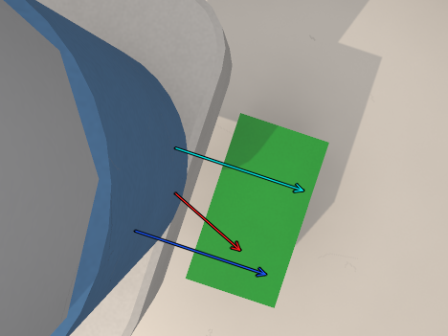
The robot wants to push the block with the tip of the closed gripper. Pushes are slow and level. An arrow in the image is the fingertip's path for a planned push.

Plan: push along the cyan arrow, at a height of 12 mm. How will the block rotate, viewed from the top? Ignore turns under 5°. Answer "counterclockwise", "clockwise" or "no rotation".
clockwise
